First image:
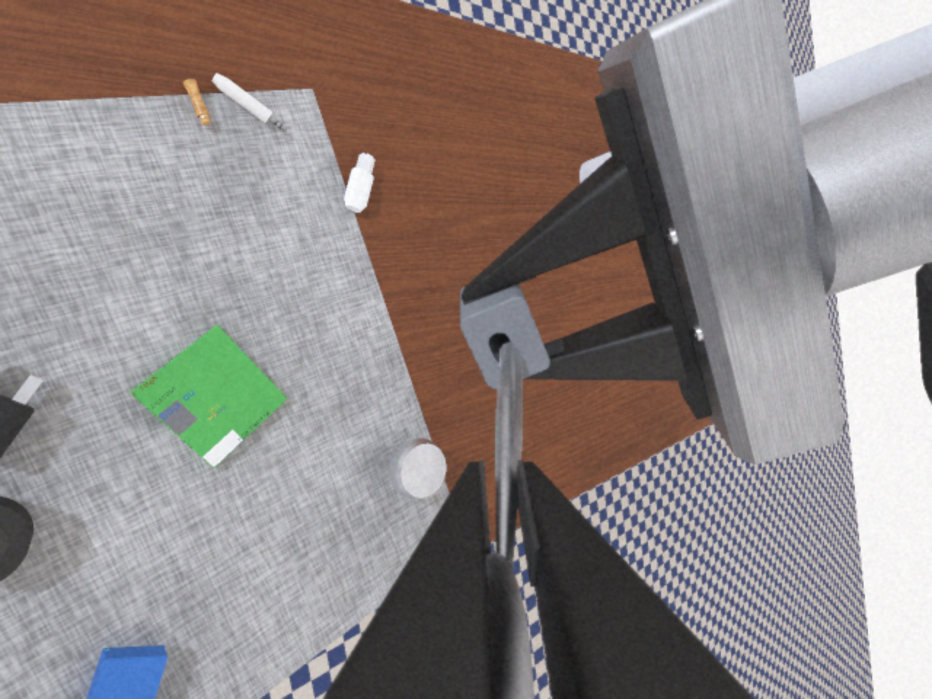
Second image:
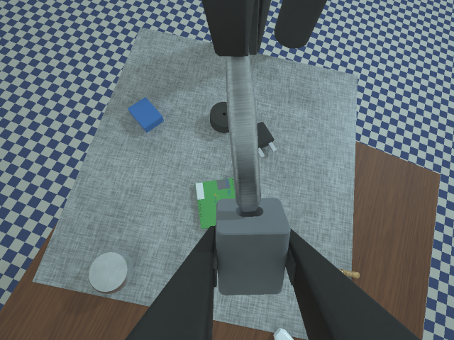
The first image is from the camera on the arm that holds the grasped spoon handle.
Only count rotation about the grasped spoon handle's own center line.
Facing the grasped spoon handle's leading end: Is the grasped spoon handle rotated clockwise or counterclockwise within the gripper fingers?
Clockwise

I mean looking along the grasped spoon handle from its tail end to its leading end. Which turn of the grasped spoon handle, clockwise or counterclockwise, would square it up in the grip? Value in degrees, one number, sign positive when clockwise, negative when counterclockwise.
+25

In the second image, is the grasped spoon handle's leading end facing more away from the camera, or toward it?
Away
